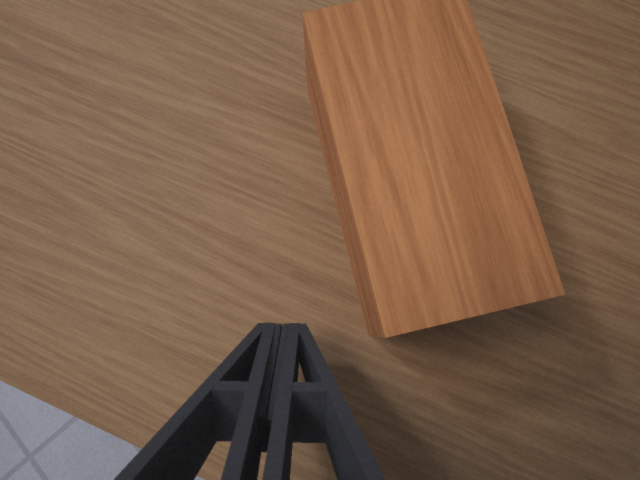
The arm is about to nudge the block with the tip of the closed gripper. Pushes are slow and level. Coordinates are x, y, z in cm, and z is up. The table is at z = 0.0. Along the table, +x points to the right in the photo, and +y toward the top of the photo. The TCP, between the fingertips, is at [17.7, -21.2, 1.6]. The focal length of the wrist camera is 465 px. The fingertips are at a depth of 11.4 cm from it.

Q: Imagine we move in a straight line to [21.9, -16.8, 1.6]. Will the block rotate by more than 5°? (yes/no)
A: yes

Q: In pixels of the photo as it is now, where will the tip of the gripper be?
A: [443, 168]
